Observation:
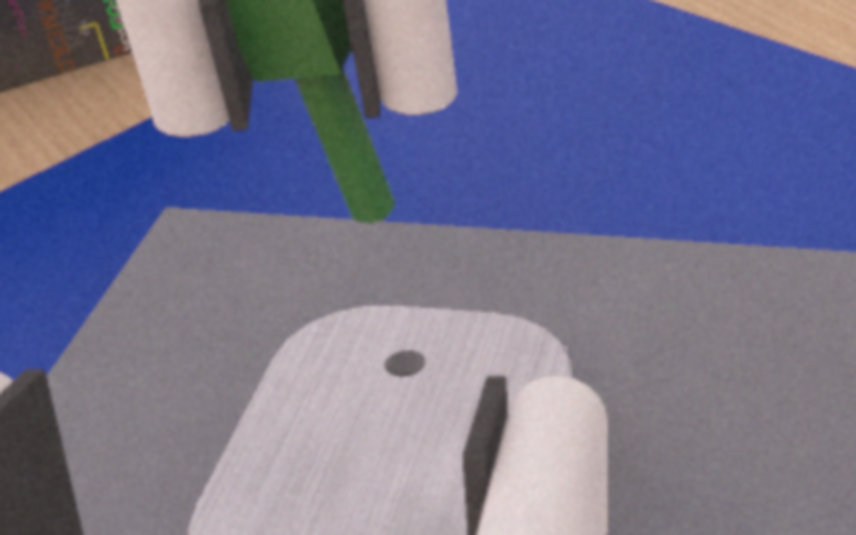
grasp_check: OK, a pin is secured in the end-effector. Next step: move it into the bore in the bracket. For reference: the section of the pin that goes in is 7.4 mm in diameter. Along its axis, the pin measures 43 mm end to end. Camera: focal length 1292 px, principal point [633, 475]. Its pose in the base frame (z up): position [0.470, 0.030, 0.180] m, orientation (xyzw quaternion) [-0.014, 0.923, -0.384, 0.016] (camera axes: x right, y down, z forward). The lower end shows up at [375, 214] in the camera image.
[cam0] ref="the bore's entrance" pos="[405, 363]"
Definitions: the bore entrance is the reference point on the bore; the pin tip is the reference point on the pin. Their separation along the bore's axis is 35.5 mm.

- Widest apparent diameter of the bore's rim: 43 px
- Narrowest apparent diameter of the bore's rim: 27 px
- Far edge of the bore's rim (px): [402, 350]
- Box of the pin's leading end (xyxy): [360, 205, 390, 224]
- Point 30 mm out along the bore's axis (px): [379, 224]
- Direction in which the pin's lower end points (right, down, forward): [0.17, 0.66, 0.74]
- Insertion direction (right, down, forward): [0.02, 0.71, 0.70]
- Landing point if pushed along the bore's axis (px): [406, 382]
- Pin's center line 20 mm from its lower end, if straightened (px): [354, 100]
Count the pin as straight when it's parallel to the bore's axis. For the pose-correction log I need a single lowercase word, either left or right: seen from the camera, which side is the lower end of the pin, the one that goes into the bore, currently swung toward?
right
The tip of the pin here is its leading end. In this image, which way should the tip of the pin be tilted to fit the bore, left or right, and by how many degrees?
Left, 10 degrees
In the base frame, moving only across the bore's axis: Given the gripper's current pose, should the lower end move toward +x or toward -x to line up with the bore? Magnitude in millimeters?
+x, 1.2 mm
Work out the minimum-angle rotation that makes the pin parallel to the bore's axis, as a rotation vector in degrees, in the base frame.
[4, -9, 0]
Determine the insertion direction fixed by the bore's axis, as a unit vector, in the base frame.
[0.00, 0.00, -1.00]
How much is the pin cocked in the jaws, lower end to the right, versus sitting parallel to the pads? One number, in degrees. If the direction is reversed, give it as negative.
9
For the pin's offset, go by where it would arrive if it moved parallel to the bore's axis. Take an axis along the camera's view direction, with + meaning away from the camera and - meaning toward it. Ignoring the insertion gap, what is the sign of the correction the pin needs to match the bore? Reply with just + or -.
+
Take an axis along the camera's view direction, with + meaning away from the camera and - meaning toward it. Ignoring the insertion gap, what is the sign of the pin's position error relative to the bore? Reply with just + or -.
-
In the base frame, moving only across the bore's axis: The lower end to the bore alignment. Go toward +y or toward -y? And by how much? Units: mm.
-y, 5.4 mm
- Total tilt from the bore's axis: 10°
